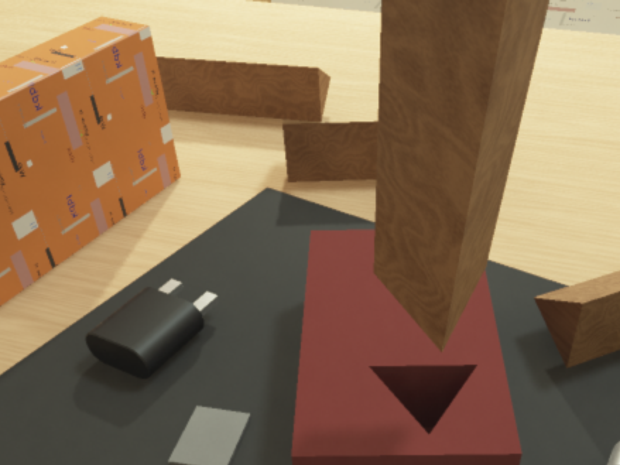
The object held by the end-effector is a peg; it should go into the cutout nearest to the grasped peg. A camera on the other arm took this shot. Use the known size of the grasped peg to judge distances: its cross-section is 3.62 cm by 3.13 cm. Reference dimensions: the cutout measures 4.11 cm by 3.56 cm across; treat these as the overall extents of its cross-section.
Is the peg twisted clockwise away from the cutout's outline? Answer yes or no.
No
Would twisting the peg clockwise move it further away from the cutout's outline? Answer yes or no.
No
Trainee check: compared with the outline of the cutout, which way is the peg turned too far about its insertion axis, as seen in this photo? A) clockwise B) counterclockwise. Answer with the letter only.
B
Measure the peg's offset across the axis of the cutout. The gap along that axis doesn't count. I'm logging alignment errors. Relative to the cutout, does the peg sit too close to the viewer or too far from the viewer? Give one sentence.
It sits too close to the viewer.
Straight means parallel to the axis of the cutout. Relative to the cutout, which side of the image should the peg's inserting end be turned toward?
Right
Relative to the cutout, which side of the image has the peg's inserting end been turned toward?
Left
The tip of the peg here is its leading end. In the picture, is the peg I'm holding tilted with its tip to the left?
Yes
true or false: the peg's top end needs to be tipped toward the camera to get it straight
false
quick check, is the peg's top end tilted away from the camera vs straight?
no
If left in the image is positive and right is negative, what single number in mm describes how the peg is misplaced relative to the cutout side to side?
-1 mm
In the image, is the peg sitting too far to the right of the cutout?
Yes
